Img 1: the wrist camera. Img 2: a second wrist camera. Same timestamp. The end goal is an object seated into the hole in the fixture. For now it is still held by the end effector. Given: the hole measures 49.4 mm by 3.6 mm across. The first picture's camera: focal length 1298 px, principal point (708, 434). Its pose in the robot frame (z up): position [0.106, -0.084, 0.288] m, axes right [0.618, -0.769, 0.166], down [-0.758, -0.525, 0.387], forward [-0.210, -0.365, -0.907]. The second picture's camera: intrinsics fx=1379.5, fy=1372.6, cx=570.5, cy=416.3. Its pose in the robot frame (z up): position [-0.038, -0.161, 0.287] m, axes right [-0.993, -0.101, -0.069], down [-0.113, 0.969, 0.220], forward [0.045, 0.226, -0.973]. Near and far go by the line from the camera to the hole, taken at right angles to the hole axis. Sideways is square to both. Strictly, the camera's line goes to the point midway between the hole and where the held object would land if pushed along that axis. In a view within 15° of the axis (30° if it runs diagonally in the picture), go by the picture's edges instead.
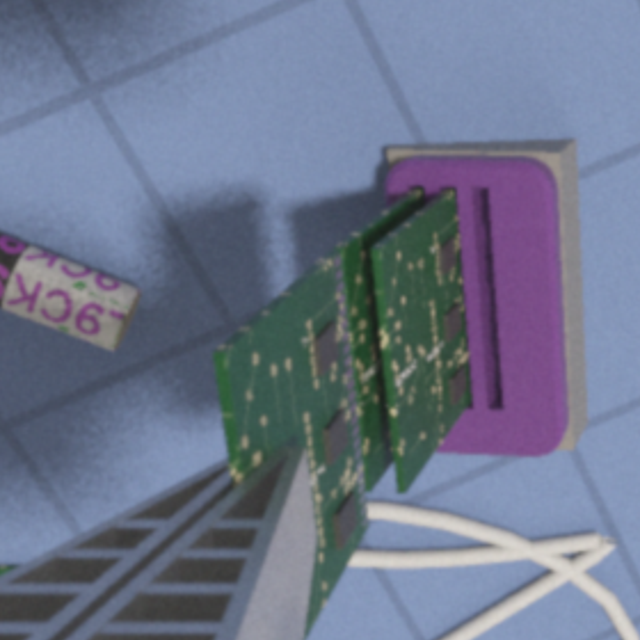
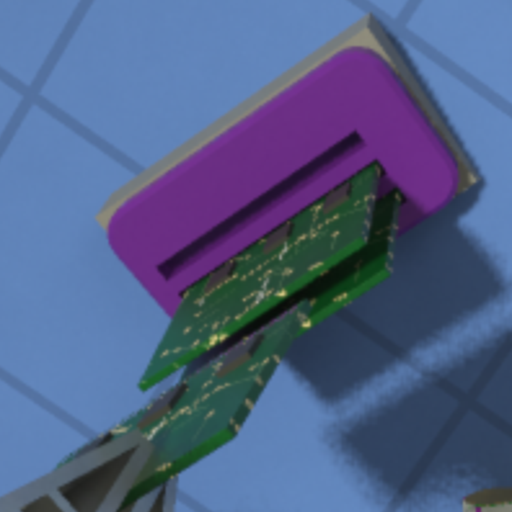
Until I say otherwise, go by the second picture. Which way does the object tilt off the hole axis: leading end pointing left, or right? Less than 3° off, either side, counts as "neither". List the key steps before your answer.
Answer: Leading end at (186, 383)
10 mm back along its center line: (168, 407)
If it were straight, that would be at (173, 411)
The difference has a component of 6.7 px left
At about 7.09 px/mm, that's 6.7 / 7.09 = 0.9 mm
Its tail end leans asin(0.9 / 10) = 5° that way, so its leading end points right
Answer: Right
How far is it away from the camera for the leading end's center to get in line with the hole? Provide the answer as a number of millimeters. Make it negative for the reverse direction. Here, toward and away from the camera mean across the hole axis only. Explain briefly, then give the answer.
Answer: The second picture: leading end at (186, 383), hole at (259, 207)
The first picture: leading end at (350, 393), hole at (488, 302)
Let g be the gap along the axis, d the offset away from the second picture's camera, and s the offset to the right in the second picture
s ≈ 0.8 mm
In the second picture it looks 29.3 mm out along the axis: 0.32 g + 0.95 d = 29.3
In the first picture it looks 25.5 mm out along the axis: 0.39 g - 0.31 d + 0.87 s = 25.5
Solving: g = 69.5 mm, d = 7.4 mm
Answer: -7.4
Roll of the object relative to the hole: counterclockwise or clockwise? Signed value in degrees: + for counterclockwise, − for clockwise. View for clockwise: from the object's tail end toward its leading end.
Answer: 0
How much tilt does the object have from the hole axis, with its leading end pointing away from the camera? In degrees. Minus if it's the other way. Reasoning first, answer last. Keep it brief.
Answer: Leading end at (186, 383)
10 mm back along its center line: (168, 407)
If it were straight, that would be at (173, 411)
The difference has a component of 1.4 px closer to the camera
At about 6.1 px/mm, that's 1.4 / 6.1 = 0.2 mm
Its tail end leans asin(0.2 / 10) = 1° that way, so its leading end points farther from the camera
Answer: 1
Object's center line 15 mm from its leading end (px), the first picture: (325, 427)
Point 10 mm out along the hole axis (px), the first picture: (475, 316)
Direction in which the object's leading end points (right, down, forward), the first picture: [0.00, -0.37, 0.93]
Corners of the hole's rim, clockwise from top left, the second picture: (155, 267), (355, 129), (367, 145), (167, 281)
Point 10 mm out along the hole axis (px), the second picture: (252, 222)
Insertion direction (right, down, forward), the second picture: [-0.07, -0.43, 0.90]
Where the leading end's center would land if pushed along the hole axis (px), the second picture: (248, 241)
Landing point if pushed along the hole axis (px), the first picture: (465, 273)
